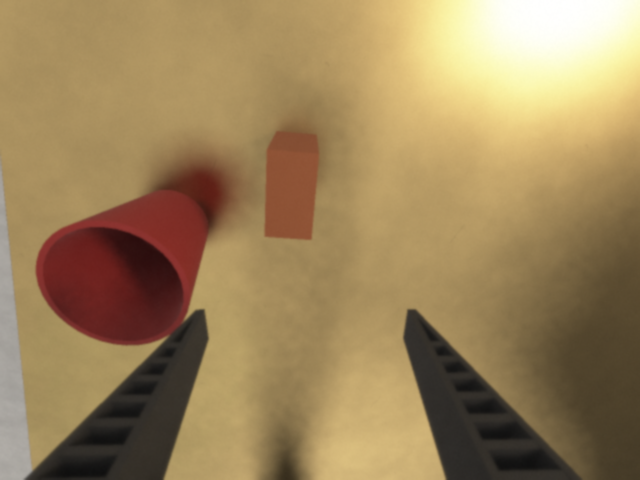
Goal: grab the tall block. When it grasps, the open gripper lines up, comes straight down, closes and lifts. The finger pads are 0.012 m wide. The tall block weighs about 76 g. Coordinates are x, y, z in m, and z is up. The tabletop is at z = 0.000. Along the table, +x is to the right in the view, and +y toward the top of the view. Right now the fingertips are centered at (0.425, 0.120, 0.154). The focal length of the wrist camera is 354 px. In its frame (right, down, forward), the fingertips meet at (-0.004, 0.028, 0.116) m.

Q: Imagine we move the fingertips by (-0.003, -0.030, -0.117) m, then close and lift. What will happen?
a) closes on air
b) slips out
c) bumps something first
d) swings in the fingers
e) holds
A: a

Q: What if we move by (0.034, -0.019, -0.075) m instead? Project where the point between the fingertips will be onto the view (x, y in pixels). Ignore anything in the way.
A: (370, 262)

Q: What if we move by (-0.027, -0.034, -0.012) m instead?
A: (240, 374)

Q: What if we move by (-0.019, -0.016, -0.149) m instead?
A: (281, 209)

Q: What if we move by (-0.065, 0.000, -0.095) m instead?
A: (193, 218)

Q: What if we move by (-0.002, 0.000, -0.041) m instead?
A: (302, 263)

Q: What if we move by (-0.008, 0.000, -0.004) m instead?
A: (284, 316)

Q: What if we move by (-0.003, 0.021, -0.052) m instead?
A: (300, 209)

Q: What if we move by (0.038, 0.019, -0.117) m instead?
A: (370, 173)
